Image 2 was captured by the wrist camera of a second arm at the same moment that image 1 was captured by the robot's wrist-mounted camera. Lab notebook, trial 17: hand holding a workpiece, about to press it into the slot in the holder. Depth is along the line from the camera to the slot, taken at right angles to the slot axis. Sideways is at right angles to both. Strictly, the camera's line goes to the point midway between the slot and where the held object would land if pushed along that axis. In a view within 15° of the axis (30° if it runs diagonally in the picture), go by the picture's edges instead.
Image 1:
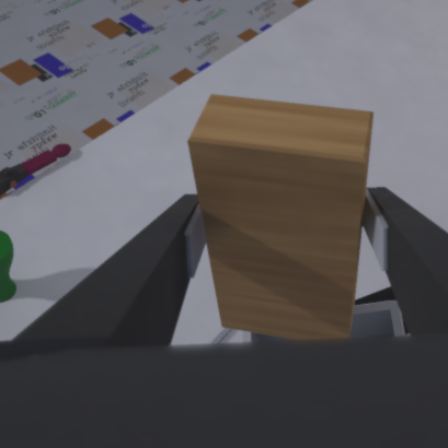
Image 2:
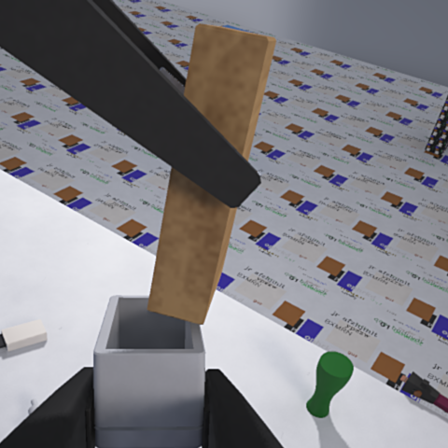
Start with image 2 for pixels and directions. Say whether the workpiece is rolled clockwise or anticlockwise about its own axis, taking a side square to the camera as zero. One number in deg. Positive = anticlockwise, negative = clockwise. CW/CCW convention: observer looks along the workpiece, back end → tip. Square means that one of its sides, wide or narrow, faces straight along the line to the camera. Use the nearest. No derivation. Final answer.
-6.1
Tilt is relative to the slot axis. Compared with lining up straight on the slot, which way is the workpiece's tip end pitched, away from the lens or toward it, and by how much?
Away from the lens, 11.5°
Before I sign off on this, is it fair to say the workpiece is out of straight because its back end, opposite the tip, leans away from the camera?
No
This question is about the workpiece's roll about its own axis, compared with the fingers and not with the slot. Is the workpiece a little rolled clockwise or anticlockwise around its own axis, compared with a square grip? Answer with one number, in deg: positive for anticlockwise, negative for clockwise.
-13.3
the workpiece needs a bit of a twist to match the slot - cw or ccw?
ccw
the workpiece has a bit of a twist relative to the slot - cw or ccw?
cw
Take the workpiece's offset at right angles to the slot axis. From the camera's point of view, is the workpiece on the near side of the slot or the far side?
The far side.
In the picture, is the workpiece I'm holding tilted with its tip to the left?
Yes
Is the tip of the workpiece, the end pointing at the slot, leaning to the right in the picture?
No
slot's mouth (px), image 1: [322, 355]
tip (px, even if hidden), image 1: [289, 314]
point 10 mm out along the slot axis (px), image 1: [316, 343]
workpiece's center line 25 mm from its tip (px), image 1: [287, 262]
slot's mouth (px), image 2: [151, 319]
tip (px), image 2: [187, 290]
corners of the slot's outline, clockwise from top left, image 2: [118, 297], [185, 297], [193, 349], [105, 348]
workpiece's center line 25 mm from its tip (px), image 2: [204, 212]
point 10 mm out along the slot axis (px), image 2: [151, 286]
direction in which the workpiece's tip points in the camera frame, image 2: [-0.18, 0.89, 0.43]
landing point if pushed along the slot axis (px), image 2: [187, 311]
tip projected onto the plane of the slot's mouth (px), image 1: [294, 323]
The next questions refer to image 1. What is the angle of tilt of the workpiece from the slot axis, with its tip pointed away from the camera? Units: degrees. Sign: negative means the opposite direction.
-3.4
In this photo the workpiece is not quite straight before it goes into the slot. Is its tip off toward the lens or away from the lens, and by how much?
Toward the lens, 3.4°
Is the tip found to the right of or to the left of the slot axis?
left
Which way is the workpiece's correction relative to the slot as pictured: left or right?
Right
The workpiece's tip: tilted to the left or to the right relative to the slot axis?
left
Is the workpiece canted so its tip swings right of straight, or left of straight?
Left
